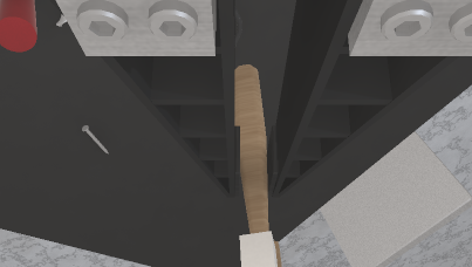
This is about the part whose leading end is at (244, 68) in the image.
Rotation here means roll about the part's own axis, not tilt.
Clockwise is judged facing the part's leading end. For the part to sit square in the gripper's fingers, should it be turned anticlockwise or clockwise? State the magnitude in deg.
11° anticlockwise

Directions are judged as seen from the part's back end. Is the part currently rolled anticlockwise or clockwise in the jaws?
Anticlockwise

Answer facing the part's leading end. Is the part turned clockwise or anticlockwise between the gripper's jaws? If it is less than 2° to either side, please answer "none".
Clockwise

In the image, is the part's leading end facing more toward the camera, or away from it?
Away
